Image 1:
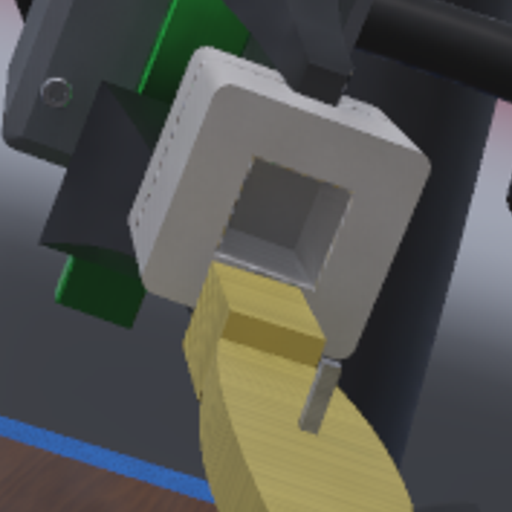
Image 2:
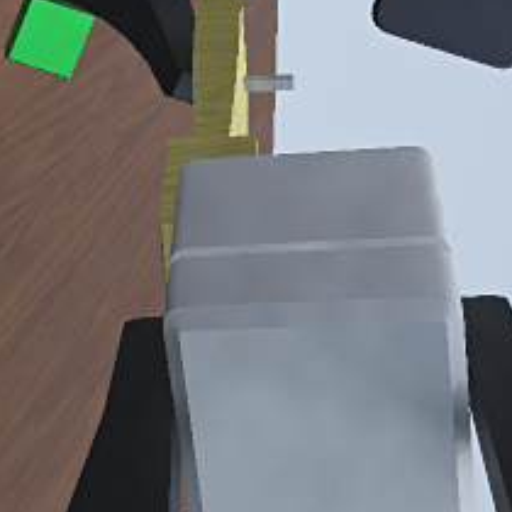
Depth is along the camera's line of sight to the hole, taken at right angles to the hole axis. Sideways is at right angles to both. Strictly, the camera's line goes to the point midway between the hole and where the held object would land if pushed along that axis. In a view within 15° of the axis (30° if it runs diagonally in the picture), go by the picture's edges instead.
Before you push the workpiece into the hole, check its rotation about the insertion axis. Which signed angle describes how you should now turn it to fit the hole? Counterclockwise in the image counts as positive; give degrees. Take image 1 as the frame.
-2°

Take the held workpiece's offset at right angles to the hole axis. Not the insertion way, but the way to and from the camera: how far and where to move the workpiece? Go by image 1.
6.0 mm closer to the camera

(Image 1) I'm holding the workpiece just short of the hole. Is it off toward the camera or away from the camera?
It's off away from the camera.

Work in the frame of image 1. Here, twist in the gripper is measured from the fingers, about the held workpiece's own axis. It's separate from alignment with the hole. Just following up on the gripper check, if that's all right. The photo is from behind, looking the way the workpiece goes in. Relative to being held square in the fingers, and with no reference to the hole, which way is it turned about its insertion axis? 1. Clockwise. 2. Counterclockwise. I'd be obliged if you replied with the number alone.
1

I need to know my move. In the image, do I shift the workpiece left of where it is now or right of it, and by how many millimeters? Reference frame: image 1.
Right of it, 7.8 mm
